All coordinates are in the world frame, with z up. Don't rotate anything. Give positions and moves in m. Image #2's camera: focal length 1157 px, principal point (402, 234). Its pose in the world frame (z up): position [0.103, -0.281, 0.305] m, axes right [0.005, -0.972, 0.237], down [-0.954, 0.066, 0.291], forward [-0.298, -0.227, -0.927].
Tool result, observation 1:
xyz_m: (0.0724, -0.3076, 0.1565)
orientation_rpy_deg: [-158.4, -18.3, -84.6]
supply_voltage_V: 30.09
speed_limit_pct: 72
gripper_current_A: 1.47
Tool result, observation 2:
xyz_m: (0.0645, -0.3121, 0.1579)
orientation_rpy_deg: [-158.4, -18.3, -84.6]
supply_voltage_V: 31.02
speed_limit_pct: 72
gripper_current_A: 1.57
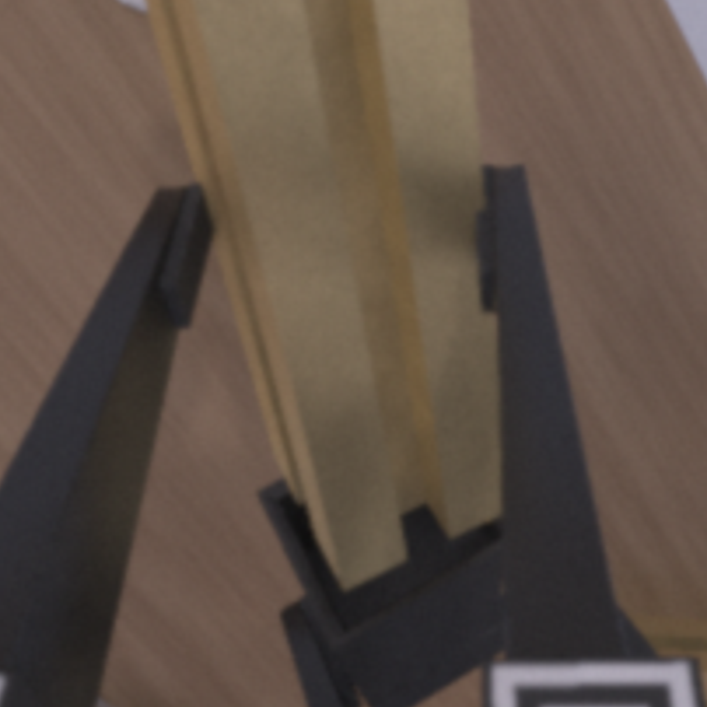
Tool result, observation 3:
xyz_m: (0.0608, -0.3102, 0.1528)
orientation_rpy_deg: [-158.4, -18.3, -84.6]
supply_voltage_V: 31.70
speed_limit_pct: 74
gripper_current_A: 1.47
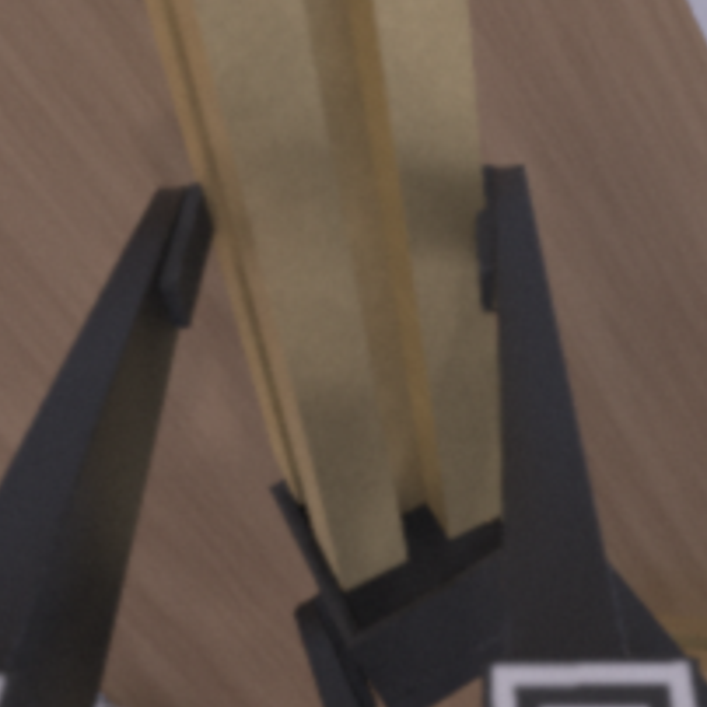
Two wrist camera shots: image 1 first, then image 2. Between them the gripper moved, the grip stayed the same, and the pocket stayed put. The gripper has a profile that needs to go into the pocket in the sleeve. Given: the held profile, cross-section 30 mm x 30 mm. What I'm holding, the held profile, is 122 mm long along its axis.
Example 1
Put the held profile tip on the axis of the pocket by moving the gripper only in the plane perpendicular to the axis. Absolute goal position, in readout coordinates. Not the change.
(0.0608, -0.3101, 0.1528)
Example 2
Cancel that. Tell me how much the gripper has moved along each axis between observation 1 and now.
(-0.0116, -0.0026, -0.0037)
